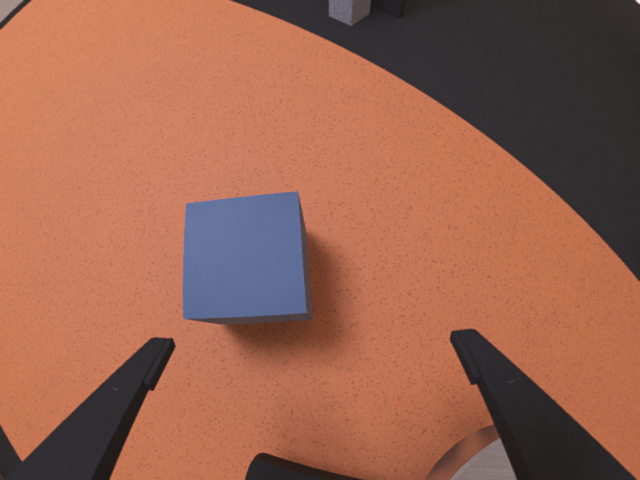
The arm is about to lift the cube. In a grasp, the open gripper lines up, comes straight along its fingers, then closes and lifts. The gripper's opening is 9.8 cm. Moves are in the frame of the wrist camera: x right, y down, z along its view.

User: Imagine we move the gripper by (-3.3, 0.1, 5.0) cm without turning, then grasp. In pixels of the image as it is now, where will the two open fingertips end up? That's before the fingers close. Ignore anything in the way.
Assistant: (158, 312) and (345, 311)

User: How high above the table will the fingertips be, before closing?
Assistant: 6.6 cm

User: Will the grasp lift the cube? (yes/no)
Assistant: no

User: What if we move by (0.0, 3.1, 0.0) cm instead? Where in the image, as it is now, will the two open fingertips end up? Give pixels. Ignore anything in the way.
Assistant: (184, 415) and (441, 411)

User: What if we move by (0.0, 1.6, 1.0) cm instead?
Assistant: (188, 372) and (437, 367)

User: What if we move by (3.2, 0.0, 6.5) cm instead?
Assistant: (281, 308) and (457, 299)

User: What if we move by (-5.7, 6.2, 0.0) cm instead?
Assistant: (90, 446) and (289, 479)
